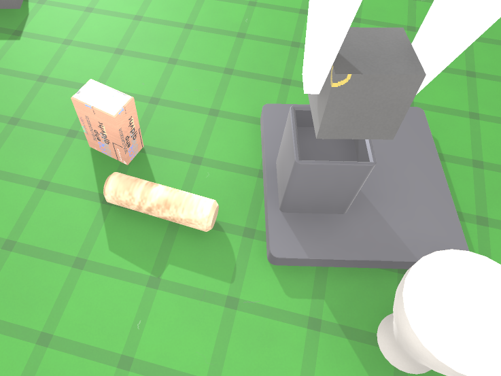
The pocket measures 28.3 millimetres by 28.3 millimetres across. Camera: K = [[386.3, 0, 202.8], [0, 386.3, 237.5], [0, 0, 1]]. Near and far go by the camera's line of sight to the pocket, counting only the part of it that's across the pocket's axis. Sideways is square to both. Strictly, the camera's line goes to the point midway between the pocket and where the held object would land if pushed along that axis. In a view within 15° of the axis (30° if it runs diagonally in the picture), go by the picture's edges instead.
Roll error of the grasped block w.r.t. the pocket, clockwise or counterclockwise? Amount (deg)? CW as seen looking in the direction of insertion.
0°
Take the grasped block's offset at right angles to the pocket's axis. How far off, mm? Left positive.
-3.0 mm
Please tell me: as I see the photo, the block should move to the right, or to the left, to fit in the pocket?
To the left
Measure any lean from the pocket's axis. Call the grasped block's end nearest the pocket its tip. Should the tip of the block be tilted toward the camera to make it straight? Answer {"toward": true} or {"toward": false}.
{"toward": false}
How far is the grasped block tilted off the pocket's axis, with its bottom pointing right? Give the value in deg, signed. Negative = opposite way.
3
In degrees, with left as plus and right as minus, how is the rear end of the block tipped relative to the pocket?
+3°
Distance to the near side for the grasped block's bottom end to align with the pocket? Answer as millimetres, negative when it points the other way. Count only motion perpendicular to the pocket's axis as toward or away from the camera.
-6.9
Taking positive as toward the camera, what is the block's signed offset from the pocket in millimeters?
+6.9 mm
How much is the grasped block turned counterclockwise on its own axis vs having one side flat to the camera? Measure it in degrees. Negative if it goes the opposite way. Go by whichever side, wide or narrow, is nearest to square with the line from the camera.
22
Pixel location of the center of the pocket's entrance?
x=331, y=133
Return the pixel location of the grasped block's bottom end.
x=347, y=114
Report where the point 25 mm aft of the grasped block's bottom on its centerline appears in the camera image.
x=370, y=50
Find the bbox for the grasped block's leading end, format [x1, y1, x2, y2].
[307, 91, 393, 139]
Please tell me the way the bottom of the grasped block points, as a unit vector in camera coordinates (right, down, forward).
[0.02, 0.56, 0.83]
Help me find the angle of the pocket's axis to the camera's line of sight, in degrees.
46°
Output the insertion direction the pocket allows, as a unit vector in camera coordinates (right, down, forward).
[0.00, 0.47, 0.88]
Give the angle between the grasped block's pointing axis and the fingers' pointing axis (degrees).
11°
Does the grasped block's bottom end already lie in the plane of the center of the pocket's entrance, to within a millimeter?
No
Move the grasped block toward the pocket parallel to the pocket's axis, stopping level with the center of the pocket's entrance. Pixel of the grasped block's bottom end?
x=333, y=147
